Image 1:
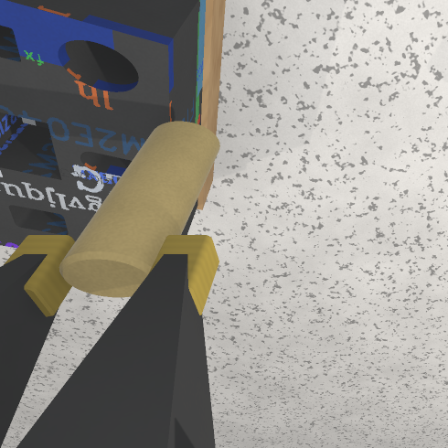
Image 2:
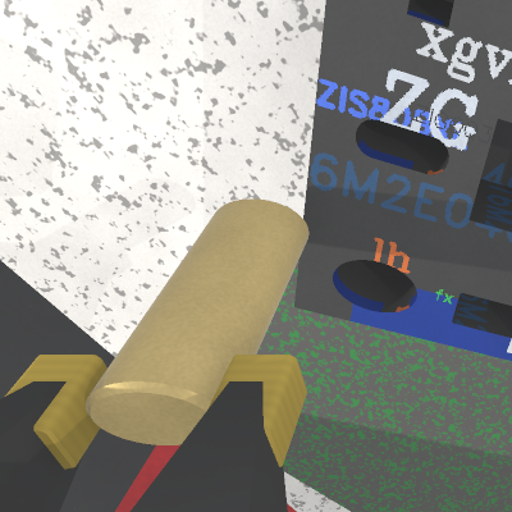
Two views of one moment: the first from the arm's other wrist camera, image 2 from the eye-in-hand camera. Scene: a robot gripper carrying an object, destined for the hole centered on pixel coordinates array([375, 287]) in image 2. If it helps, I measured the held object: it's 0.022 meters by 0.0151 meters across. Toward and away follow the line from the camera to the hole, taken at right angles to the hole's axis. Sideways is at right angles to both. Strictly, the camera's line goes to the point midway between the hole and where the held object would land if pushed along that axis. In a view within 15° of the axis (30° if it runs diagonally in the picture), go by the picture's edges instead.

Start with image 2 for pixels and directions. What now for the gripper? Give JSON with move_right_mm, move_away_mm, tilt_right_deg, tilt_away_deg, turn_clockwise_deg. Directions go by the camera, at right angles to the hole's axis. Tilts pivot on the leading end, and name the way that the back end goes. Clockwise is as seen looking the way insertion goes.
{"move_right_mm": 29.8, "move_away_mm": 5.9, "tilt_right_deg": -3, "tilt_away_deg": -3, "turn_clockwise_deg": 17}
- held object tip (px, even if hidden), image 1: (186, 140)
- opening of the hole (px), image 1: (99, 67)
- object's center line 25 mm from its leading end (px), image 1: (160, 186)
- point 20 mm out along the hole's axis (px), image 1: (69, 101)
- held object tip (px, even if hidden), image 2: (262, 226)
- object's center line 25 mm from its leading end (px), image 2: (226, 289)
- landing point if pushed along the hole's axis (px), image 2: (272, 212)
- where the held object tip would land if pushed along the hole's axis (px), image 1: (192, 127)
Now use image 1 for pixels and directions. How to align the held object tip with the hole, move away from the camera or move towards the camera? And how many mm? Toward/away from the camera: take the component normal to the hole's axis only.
0.3 mm towards
